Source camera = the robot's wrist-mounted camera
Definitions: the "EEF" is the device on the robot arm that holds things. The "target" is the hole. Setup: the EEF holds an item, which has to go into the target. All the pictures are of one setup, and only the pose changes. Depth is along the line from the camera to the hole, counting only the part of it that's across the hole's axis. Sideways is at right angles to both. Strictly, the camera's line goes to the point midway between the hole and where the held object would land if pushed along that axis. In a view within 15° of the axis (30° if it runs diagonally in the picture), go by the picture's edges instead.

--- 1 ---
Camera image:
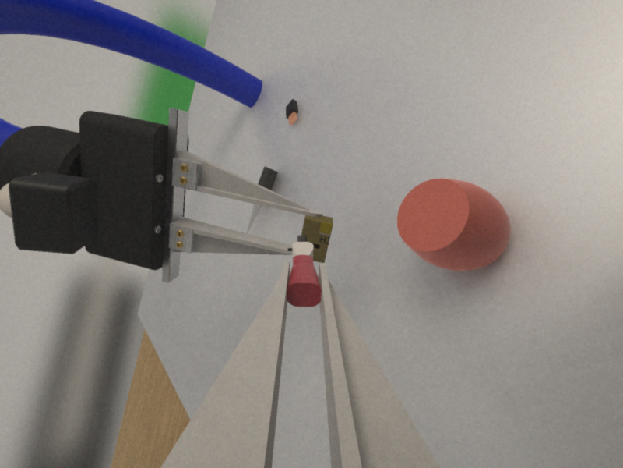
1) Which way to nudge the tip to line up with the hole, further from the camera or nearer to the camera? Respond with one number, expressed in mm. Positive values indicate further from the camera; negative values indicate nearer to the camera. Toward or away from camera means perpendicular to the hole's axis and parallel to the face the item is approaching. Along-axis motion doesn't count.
7.9

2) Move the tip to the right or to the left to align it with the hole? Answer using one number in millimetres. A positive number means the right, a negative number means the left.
8.3

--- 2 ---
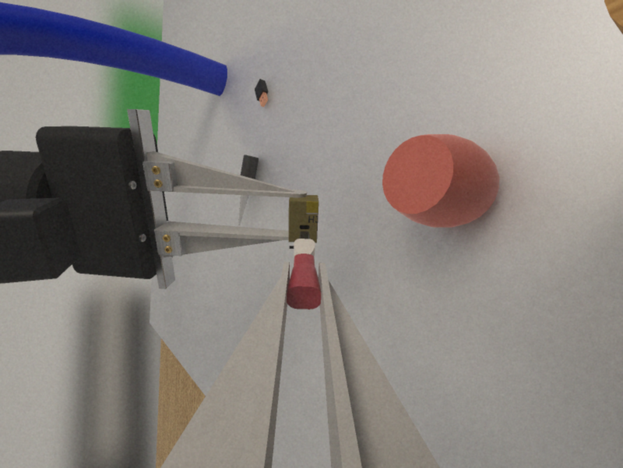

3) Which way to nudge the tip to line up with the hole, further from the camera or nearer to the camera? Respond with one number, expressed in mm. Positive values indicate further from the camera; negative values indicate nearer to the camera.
0.0

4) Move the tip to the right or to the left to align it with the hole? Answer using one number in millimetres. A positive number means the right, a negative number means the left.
0.0

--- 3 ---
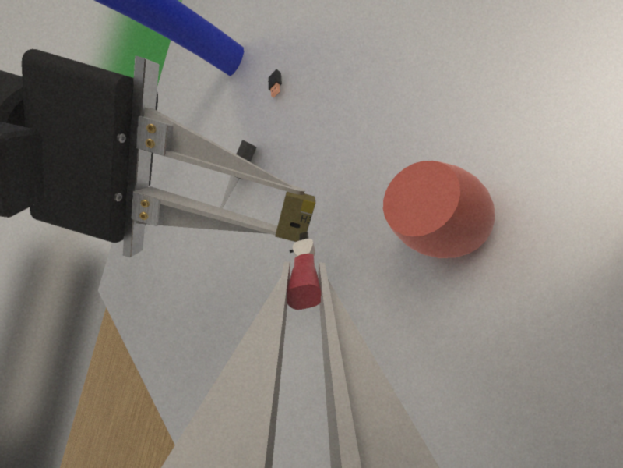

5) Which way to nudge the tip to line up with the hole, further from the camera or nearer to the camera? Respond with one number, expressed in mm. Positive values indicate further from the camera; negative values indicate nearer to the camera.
-3.8

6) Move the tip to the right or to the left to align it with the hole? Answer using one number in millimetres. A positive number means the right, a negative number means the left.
-5.3

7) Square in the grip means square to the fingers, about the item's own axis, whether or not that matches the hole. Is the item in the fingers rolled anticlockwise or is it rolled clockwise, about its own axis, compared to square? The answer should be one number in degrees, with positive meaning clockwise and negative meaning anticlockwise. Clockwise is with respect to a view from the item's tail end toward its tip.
-16

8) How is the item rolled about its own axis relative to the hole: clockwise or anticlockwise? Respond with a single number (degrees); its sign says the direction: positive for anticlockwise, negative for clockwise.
30

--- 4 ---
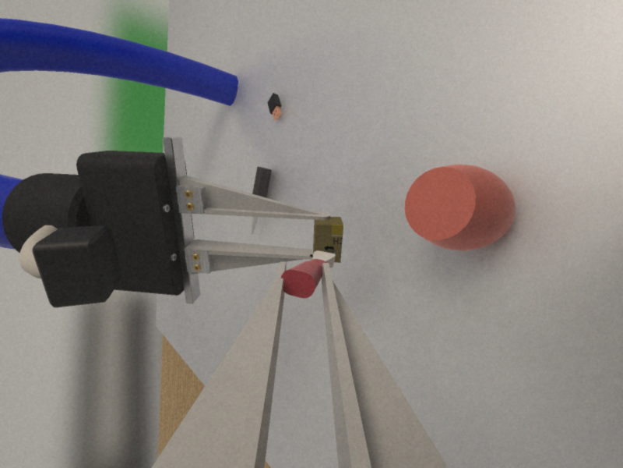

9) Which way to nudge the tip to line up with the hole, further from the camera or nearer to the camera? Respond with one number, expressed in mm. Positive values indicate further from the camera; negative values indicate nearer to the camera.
5.6

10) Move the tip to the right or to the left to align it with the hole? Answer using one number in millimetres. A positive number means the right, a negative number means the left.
-1.4

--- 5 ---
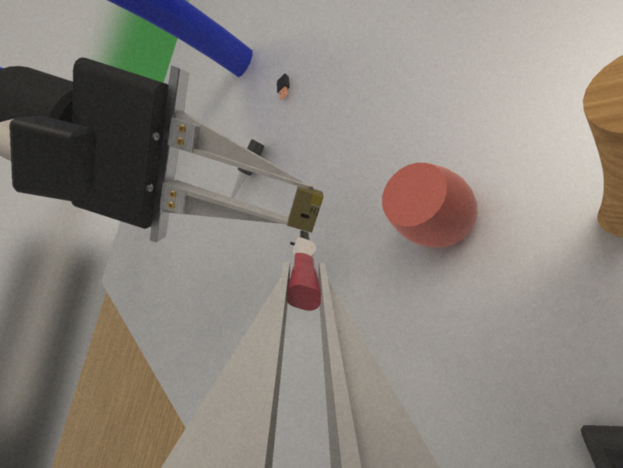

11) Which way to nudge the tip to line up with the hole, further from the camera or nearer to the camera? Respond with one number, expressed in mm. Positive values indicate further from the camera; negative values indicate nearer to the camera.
-1.3

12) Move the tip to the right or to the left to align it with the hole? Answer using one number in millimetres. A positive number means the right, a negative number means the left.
0.3

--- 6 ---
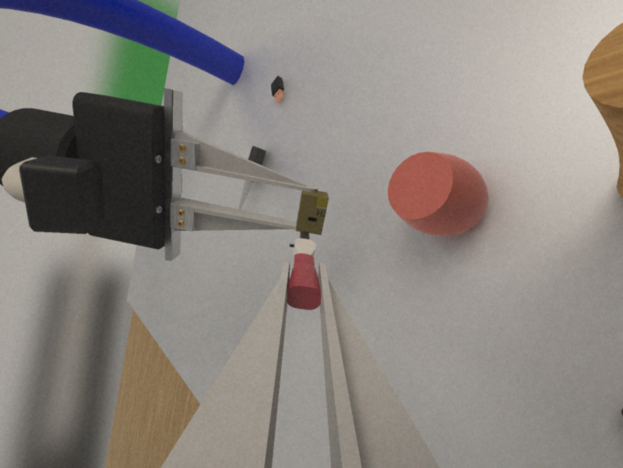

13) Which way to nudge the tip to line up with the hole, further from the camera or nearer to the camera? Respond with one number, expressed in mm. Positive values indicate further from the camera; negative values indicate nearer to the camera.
1.1

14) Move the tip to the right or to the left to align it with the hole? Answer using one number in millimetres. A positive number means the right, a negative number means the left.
5.0

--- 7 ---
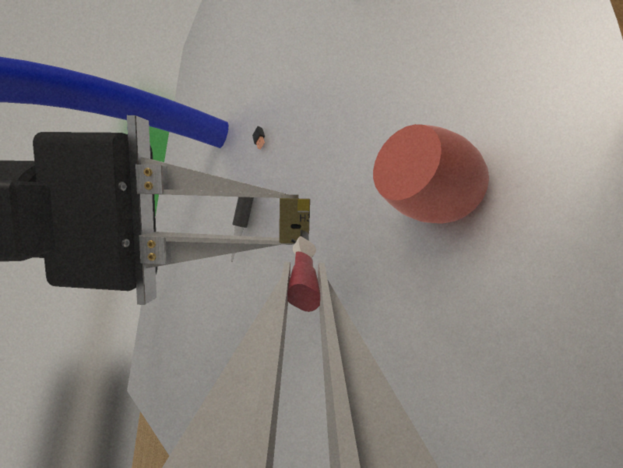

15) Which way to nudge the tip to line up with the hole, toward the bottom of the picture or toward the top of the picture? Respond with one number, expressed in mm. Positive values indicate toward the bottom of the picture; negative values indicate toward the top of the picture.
-3.2

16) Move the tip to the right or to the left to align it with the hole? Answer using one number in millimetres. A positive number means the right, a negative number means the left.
-4.9

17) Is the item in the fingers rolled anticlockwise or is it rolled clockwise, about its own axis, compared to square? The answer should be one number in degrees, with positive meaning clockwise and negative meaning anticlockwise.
31

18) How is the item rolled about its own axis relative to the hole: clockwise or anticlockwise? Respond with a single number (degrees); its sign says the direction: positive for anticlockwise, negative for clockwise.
-31

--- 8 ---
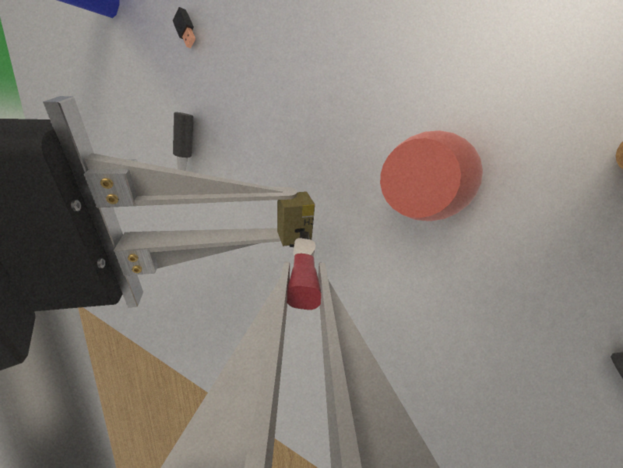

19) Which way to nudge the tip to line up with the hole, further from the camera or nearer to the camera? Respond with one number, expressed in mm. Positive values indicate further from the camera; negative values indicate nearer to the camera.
-2.3

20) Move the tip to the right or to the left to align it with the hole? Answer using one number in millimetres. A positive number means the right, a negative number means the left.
-1.8
